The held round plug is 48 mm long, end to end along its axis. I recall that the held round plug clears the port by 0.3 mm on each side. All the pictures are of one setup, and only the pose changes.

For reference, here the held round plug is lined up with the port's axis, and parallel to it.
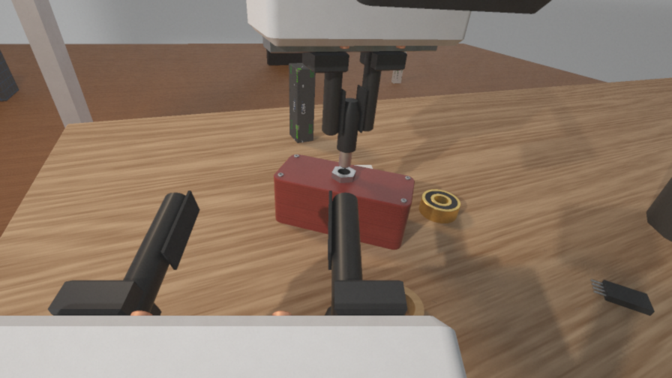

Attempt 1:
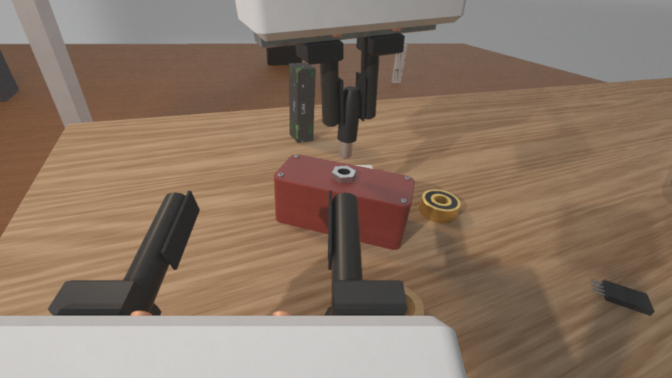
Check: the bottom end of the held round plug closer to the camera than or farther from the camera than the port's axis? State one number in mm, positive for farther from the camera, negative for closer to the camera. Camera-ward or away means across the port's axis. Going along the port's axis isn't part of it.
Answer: 0
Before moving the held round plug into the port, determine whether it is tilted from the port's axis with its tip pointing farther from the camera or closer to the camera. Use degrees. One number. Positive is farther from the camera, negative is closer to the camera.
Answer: 0
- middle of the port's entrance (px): [344, 171]
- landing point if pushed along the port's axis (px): [343, 171]

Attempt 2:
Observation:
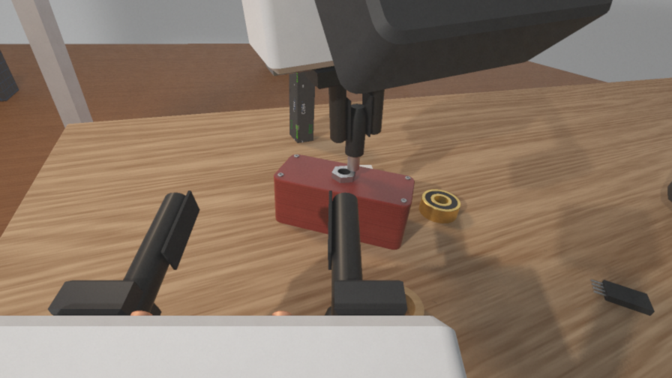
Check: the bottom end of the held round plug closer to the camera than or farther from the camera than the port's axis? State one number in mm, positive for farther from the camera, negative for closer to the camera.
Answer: 3
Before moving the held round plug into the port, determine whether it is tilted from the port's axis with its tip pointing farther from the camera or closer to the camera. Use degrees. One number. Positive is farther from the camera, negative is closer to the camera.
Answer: 2
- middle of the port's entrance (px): [344, 171]
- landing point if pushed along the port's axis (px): [353, 170]

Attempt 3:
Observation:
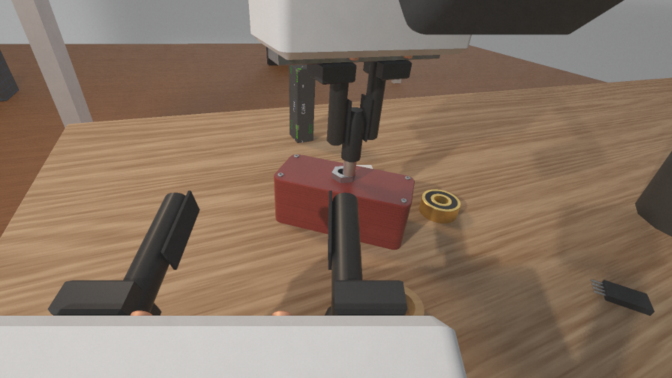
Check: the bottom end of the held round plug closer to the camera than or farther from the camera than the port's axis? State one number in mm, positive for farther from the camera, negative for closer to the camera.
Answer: -5
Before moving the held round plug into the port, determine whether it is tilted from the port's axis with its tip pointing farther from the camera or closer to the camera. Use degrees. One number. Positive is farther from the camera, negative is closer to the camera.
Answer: 0
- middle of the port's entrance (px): [344, 171]
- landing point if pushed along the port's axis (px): [348, 175]

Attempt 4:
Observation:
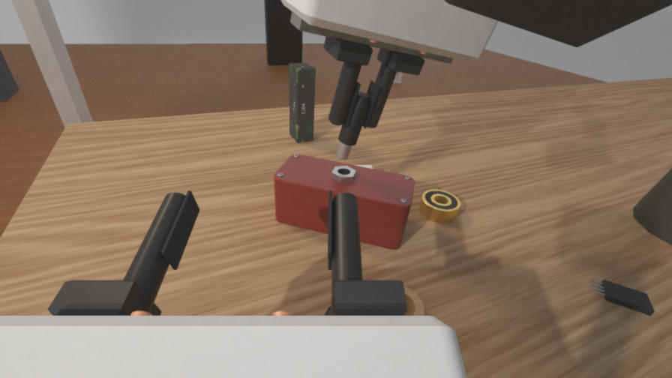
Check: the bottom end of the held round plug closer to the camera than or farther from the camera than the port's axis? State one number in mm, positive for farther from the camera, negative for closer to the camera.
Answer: 5
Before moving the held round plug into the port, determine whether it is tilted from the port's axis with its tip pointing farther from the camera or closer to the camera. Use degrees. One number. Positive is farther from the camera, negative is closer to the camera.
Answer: 0
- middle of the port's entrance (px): [344, 171]
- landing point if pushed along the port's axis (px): [340, 167]

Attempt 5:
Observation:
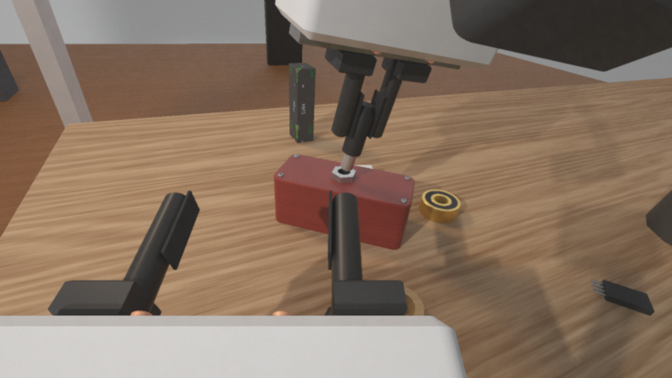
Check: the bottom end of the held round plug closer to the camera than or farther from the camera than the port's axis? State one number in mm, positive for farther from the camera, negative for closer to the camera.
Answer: -6
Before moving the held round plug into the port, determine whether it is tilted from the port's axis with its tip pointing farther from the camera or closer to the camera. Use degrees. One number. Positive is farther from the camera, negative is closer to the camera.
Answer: 2
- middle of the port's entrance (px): [344, 171]
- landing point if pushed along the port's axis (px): [345, 175]

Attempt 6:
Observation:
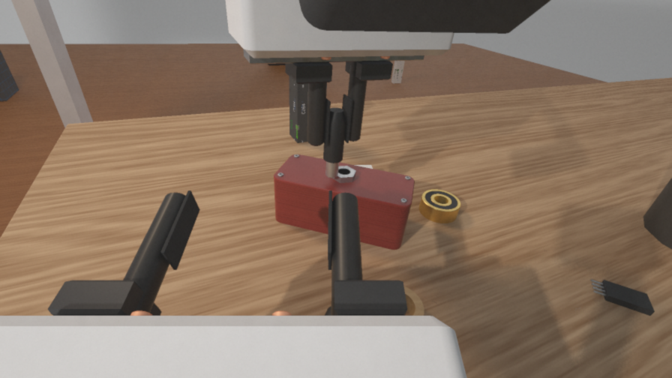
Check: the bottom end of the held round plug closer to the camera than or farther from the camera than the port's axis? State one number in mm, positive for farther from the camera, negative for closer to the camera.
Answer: -8
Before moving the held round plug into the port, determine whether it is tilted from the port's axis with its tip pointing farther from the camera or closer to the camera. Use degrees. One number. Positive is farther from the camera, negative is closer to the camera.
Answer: 0
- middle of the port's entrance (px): [344, 171]
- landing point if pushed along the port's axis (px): [331, 176]

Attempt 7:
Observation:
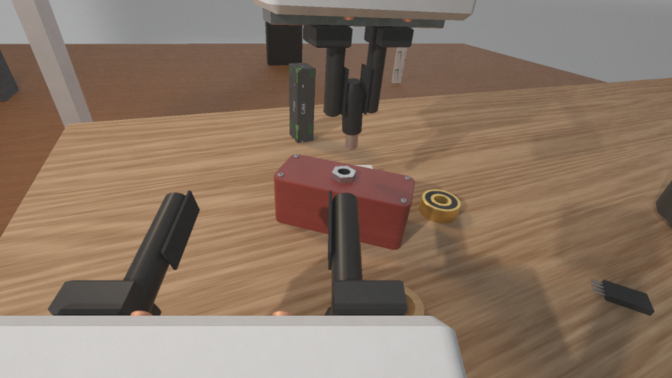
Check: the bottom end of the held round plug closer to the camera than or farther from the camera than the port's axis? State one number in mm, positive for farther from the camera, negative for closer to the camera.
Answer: 4
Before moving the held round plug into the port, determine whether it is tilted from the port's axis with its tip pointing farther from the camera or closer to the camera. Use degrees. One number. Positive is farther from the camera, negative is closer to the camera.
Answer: 9
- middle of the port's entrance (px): [344, 171]
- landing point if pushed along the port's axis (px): [349, 169]
